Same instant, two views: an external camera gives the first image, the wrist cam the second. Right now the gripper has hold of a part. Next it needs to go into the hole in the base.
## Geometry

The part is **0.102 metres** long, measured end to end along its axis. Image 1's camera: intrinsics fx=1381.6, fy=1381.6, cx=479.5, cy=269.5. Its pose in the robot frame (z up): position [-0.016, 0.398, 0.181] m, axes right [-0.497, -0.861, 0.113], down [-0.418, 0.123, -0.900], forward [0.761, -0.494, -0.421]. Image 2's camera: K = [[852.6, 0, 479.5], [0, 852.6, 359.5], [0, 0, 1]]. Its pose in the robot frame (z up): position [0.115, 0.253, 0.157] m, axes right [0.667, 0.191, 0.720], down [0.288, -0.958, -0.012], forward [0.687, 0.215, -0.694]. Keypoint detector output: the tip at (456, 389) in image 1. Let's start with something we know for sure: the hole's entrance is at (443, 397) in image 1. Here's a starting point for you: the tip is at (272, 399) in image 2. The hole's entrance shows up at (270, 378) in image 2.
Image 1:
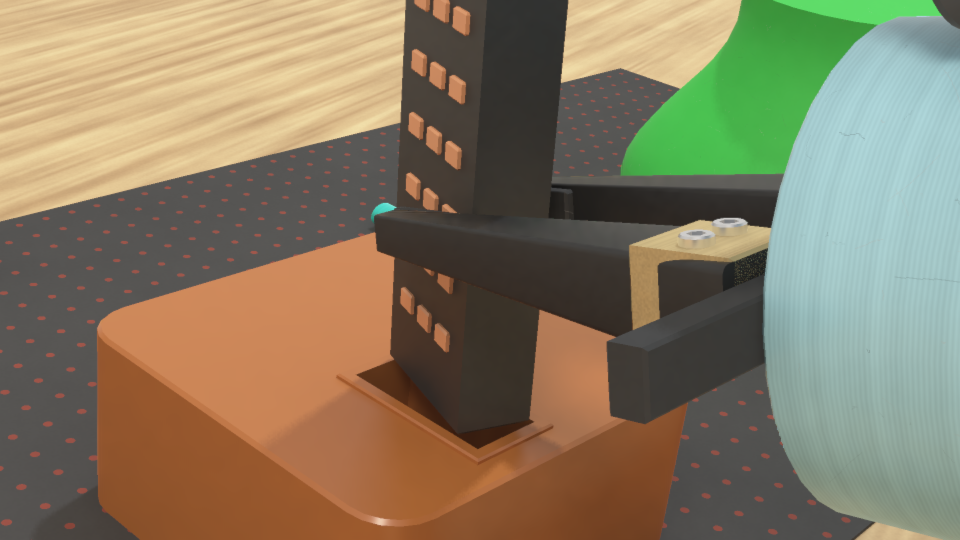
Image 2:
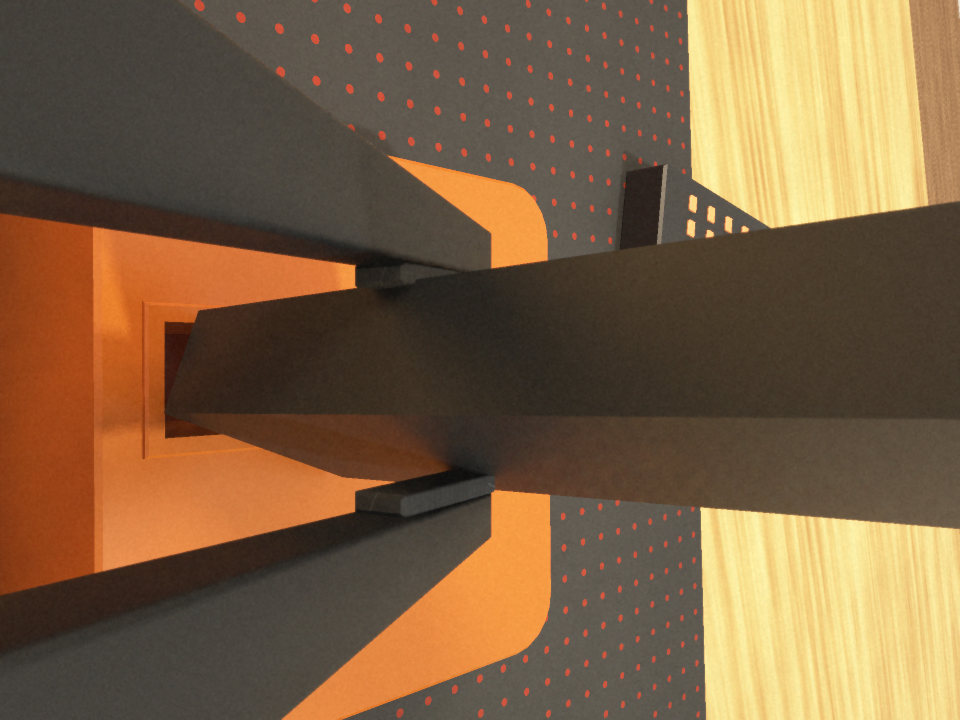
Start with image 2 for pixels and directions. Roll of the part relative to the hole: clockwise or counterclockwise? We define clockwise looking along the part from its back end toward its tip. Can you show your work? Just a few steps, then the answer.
Across its tip, its midline runs from (259, 442) to (284, 358)
Matched to the hole, that would run from (273, 444) to (271, 355)
So it's rolled about 21° clockwise
=> Clockwise
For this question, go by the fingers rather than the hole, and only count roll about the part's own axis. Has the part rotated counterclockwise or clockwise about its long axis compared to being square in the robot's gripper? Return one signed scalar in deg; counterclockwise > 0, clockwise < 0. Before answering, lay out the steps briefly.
Across its tip, its midline runs from (259, 442) to (284, 358)
Square in the fingers, that would run from (273, 444) to (271, 355)
So it's rolled about 21° clockwise
=> -21
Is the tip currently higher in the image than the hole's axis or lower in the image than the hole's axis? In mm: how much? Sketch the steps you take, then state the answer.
Tip at (272, 399), hole at (270, 378)
Gap along the axis ≈ 0.9 mm
Pushed straight in, it lands at (269, 399)
Its miss has a component of 21.7 px toward the bottom of the picture
Scale that way ≈ 6.54 px/mm
Offset = 21.7 / 6.54 = 3.3 mm
=> Lower, 3.3 mm
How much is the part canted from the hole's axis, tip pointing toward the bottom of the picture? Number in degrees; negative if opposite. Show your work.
Tip at (272, 399)
50 mm back along its center line: (530, 397)
If it were straight, that would be at (519, 408)
The difference has a component of 12.0 px toward the top of the picture
At about 8.9 px/mm, that's 12.0 / 8.9 = 1.3 mm
Its back end leans asin(1.3 / 50) = 1° that way, so its tip points toward the bottom of the picture
=> +1
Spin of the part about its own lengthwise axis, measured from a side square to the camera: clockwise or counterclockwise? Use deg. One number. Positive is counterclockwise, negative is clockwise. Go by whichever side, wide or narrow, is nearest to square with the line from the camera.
-20
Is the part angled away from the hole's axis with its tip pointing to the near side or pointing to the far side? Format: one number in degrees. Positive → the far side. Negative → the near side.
-2
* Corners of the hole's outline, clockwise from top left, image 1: (355, 374), (413, 352), (534, 421), (477, 449)
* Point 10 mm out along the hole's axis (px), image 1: (448, 353)
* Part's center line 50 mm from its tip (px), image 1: (472, 152)
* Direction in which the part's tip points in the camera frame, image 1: [-0.07, 0.91, 0.41]
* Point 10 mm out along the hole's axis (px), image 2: (308, 378)
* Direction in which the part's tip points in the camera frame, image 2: [-0.75, 0.04, 0.66]
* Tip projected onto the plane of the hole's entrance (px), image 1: (456, 393)
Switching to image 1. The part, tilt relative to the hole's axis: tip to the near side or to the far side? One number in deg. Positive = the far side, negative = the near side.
0
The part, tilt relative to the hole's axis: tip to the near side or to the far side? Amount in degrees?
0°
